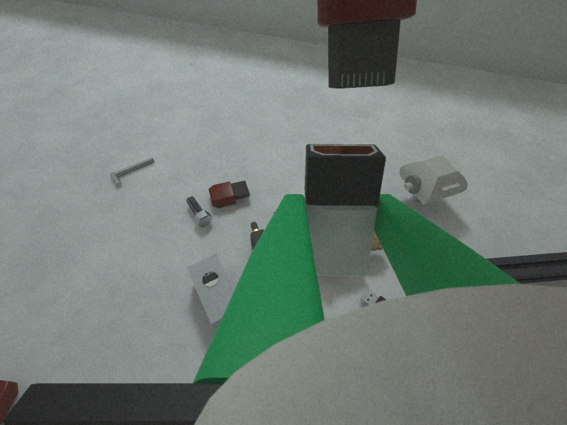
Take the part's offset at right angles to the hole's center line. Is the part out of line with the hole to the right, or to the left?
right

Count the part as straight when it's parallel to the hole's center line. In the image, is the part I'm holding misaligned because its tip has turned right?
Yes

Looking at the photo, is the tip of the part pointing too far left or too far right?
It's pointing too far right.
